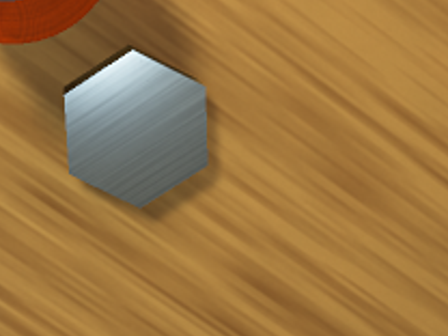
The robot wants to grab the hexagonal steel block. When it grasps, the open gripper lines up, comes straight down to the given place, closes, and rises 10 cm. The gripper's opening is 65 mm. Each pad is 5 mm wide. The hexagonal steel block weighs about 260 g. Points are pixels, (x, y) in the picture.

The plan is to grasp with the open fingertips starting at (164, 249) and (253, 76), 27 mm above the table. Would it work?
No.
